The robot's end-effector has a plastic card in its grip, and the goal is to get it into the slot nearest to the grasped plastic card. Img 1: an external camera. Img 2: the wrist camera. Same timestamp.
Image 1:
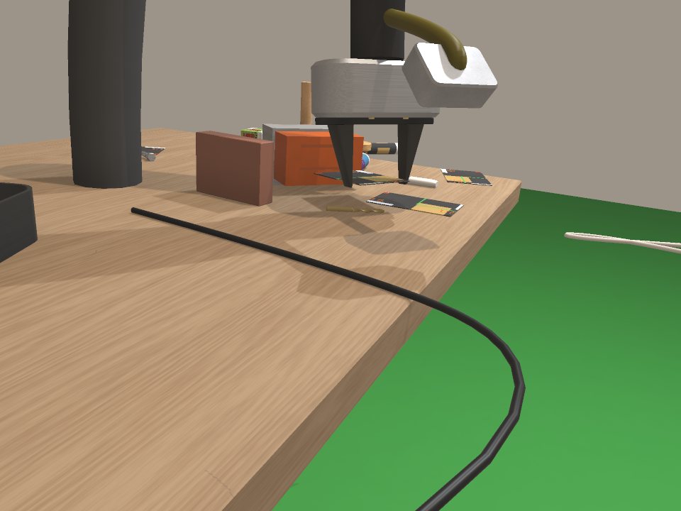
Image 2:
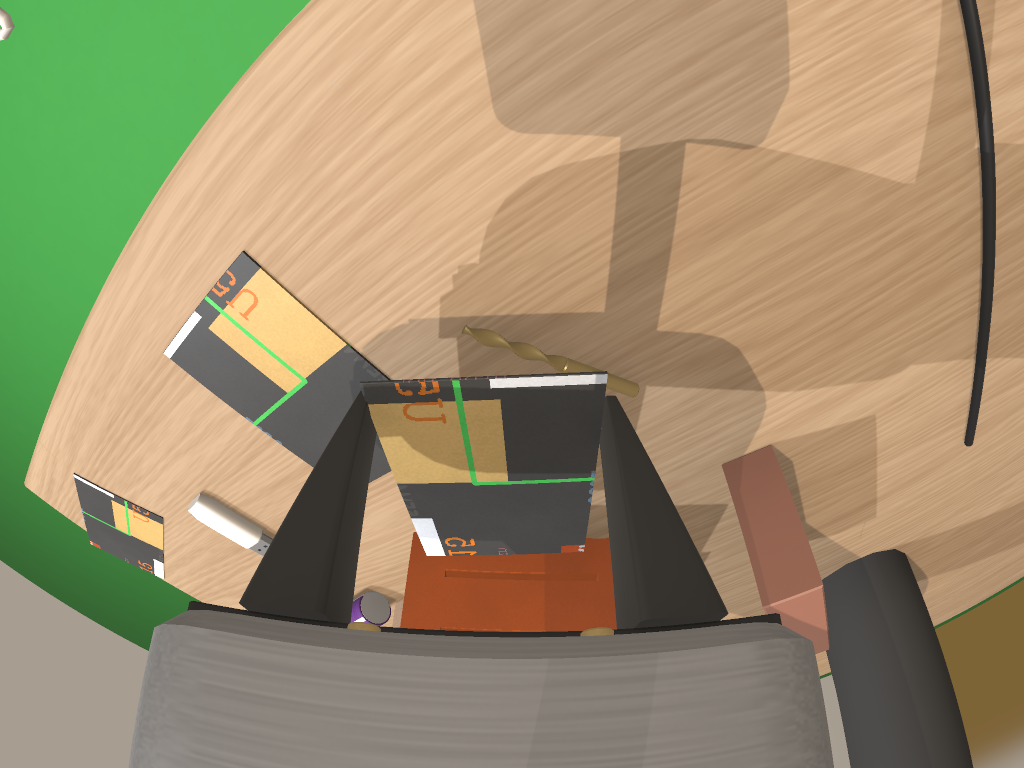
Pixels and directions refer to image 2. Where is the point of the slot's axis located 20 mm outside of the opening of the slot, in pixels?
(525, 548)
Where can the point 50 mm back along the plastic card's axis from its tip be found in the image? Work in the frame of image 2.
(493, 472)
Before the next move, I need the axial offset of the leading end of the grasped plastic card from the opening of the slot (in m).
0.0148 m
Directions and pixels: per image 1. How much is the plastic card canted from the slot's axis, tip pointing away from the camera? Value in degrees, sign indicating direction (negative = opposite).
-3
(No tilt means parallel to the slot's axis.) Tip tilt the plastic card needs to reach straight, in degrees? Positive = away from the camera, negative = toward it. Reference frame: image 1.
+3°
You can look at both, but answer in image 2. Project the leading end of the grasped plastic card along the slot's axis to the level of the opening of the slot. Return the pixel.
(503, 574)
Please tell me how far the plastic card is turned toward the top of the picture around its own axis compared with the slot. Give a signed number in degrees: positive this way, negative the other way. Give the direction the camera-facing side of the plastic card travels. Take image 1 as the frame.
-1
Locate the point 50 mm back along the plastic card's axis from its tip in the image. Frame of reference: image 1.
(363, 178)
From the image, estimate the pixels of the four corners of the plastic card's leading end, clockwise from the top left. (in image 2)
(431, 553), (579, 549), (579, 552), (430, 556)
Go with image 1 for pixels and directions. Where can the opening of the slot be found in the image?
(325, 168)
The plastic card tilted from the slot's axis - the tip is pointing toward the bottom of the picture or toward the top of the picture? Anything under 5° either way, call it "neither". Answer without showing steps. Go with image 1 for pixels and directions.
down
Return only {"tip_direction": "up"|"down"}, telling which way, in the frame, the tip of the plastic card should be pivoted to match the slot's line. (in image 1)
{"tip_direction": "up"}
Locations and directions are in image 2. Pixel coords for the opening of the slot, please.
(522, 576)
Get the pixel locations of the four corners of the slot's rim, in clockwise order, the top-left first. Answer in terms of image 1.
(300, 167), (349, 166), (349, 169), (299, 170)
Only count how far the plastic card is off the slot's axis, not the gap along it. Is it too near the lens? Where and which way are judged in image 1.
No
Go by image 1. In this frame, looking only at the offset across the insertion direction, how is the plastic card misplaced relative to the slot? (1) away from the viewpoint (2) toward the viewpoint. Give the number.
1
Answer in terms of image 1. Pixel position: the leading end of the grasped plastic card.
(337, 172)
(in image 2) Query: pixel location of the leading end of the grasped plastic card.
(504, 554)
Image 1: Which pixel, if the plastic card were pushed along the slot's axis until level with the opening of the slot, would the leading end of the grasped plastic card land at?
(331, 169)
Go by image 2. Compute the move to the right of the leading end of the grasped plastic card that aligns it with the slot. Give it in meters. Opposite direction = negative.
0.0069
